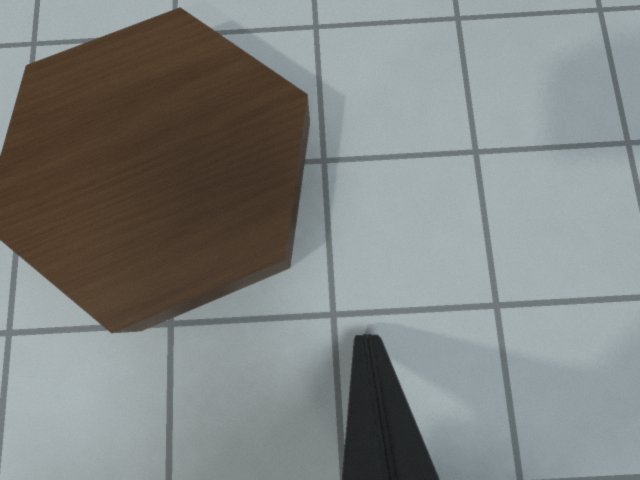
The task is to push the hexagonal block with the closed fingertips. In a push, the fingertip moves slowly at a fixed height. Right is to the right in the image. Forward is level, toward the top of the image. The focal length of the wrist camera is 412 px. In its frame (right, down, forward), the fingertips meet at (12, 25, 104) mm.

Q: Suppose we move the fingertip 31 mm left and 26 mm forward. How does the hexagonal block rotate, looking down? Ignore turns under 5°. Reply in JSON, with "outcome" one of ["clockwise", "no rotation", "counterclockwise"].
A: {"outcome": "no rotation"}

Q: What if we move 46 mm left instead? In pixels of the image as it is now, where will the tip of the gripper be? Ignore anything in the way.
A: (185, 340)
